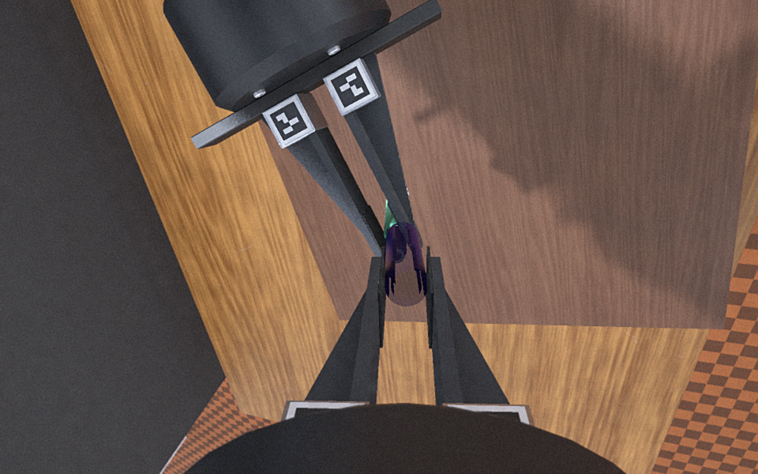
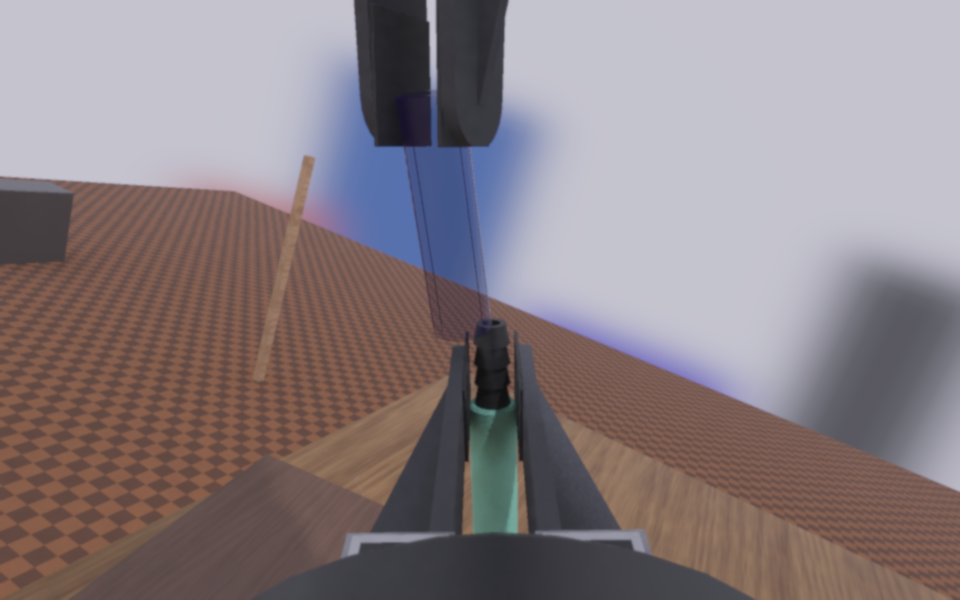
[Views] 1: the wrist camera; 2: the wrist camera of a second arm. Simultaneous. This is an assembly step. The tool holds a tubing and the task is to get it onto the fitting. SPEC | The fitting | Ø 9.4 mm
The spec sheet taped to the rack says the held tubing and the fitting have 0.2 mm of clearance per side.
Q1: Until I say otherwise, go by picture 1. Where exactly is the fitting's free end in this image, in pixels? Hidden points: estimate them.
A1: (396, 256)
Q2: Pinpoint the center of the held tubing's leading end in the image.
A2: (402, 237)
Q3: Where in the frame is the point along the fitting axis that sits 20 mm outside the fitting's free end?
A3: (395, 279)
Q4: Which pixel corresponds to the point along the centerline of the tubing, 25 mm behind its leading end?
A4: (404, 257)
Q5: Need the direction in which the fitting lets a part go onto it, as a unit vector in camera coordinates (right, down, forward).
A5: [0.04, -0.43, 0.90]
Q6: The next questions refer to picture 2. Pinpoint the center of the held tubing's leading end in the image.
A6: (462, 328)
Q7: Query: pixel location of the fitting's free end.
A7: (491, 322)
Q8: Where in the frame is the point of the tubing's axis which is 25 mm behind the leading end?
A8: (448, 227)
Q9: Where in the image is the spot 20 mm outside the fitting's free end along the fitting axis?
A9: (489, 243)
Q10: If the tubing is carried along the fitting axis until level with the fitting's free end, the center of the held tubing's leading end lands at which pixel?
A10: (462, 333)
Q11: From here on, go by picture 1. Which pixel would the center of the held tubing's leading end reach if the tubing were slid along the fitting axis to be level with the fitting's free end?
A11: (402, 236)
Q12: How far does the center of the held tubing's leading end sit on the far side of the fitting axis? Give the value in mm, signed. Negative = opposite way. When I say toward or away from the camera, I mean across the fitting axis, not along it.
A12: -10
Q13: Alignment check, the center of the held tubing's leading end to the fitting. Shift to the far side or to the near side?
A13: far side
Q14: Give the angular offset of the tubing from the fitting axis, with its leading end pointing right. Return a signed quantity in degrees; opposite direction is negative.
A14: -1
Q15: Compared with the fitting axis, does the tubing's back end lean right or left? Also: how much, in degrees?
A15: right, 1°
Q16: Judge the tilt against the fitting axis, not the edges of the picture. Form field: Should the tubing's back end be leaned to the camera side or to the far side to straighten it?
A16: The back end should be leaned 9° to the far side.
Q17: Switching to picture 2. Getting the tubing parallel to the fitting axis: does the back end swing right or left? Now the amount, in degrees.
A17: right, 5°
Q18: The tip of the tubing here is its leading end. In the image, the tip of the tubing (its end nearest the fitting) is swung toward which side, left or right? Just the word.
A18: right
